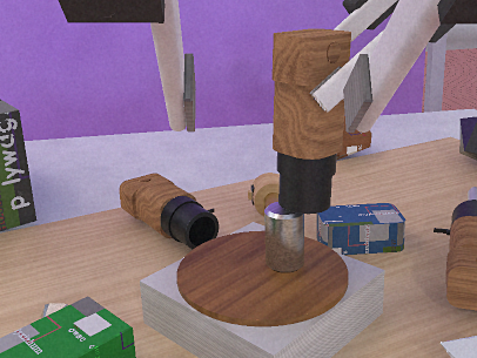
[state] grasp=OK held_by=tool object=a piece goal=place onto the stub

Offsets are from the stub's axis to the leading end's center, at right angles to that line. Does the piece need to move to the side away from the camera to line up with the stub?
No
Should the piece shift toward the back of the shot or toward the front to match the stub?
Toward the front
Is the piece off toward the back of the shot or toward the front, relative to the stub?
Toward the back
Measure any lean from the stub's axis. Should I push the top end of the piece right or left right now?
Left
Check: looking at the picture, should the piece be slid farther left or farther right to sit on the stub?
Farther left
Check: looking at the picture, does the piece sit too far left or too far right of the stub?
Too far right
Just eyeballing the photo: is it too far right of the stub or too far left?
It's too far right.
